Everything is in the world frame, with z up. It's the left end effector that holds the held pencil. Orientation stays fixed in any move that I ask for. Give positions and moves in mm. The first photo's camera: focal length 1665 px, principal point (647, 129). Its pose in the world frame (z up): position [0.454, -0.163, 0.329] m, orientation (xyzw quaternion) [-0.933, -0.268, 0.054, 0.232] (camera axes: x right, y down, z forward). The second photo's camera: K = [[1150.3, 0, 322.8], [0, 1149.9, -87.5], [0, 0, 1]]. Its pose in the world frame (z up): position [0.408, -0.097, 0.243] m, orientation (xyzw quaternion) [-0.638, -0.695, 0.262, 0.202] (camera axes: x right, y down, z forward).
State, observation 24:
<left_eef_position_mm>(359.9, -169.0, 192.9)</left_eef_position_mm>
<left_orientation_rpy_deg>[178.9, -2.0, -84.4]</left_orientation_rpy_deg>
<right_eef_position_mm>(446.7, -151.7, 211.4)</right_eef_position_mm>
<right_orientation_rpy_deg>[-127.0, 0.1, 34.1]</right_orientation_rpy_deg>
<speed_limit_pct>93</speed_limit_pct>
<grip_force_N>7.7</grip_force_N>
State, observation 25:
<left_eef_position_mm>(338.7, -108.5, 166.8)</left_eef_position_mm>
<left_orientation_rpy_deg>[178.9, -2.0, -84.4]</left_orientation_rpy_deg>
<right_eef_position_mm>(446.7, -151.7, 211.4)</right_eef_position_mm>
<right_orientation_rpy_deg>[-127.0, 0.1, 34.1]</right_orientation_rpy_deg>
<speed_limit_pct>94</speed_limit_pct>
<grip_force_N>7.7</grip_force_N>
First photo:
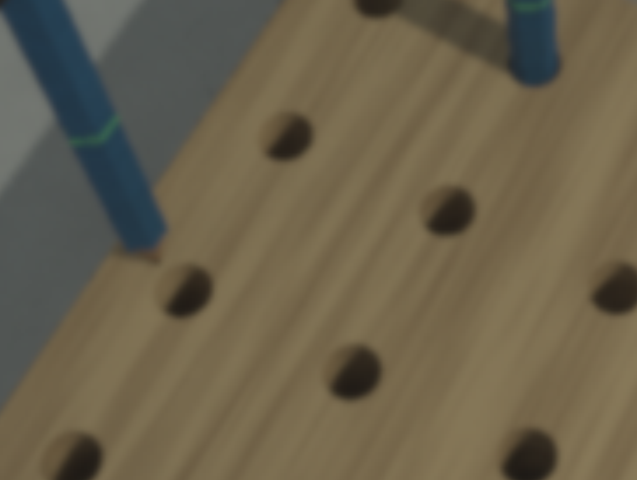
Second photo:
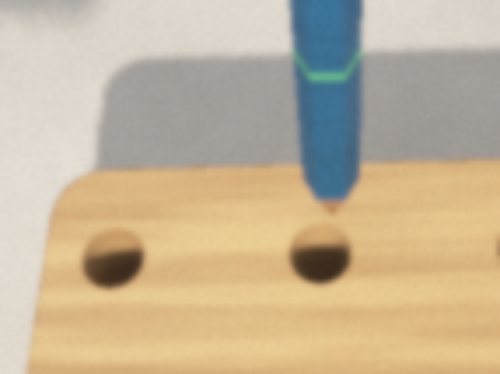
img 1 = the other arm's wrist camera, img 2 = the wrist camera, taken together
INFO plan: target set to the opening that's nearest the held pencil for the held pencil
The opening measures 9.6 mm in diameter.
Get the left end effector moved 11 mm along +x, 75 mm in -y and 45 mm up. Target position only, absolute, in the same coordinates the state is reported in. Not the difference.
(349.7, -183.5, 211.8)

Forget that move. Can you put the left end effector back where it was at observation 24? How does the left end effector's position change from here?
(21.2, -60.5, 26.1)

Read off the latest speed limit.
94%

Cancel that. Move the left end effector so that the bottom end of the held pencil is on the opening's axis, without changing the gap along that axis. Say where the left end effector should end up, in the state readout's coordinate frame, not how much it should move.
(344.6, -109.8, 166.8)
